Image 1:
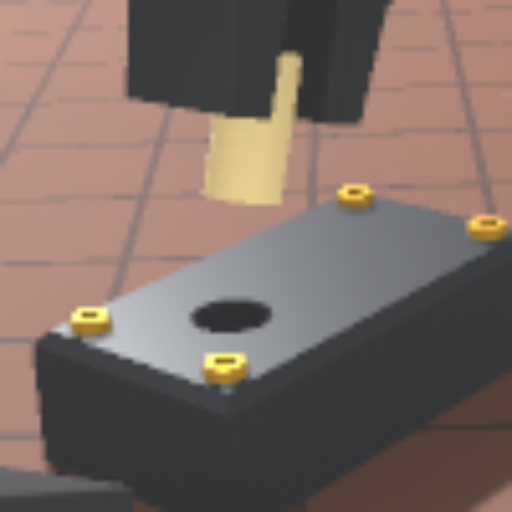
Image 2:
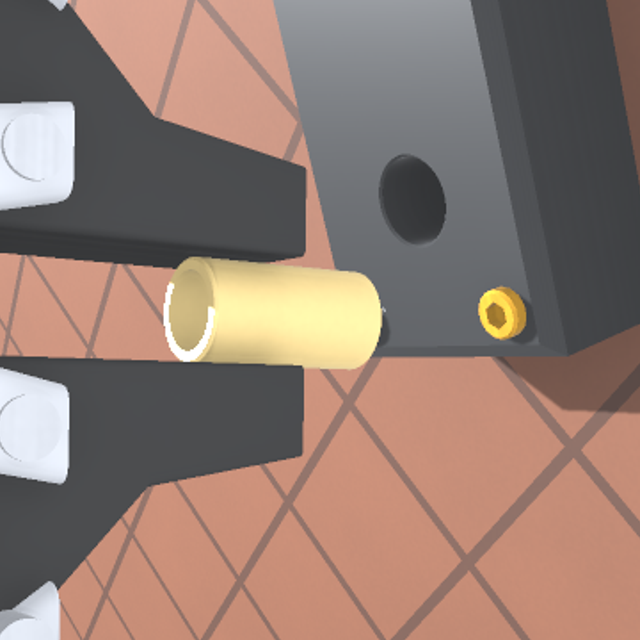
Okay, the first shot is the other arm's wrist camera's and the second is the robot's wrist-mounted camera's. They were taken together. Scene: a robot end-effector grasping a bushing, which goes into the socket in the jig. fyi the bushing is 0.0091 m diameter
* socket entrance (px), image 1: (231, 315)
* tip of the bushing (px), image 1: (241, 199)
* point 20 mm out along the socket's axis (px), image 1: (221, 168)
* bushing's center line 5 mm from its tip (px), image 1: (247, 156)
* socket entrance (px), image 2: (411, 201)
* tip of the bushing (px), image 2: (350, 320)
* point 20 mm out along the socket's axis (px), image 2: (270, 242)
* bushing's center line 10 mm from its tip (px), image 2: (261, 315)
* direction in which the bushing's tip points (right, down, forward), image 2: [0.81, 0.03, 0.58]
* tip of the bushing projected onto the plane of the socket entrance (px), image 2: (497, 268)
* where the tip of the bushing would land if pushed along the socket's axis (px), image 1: (251, 359)
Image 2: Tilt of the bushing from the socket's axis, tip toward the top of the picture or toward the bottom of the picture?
down
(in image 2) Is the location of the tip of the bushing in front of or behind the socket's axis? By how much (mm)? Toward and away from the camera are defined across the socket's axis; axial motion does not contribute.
9.7 mm in front
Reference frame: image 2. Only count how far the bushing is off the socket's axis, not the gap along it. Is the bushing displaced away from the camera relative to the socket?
No
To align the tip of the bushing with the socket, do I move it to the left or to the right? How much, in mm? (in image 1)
2.2 mm left
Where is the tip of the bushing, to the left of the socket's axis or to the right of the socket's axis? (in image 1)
right
